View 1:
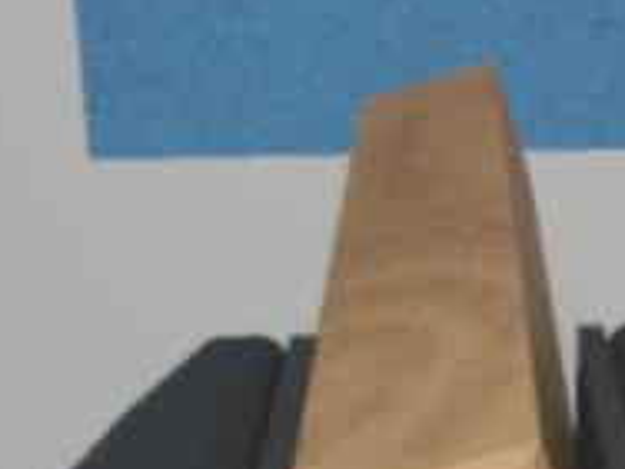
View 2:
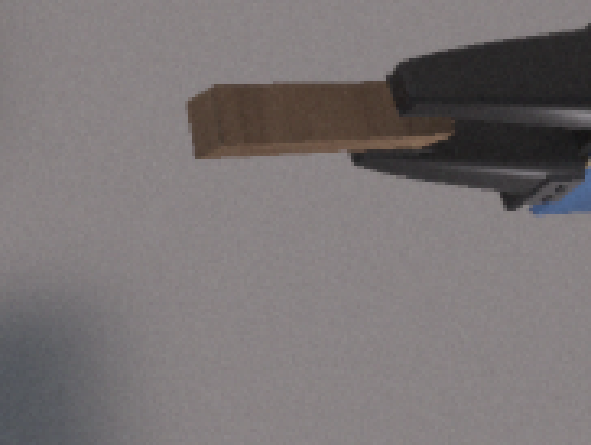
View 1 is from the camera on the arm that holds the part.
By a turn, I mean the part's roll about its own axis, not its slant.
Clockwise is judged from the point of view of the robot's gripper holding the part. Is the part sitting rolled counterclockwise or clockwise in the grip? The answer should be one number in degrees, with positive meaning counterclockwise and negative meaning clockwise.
17

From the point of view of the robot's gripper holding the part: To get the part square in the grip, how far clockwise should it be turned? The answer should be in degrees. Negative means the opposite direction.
17

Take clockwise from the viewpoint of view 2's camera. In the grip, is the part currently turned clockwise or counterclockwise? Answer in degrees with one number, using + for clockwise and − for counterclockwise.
17
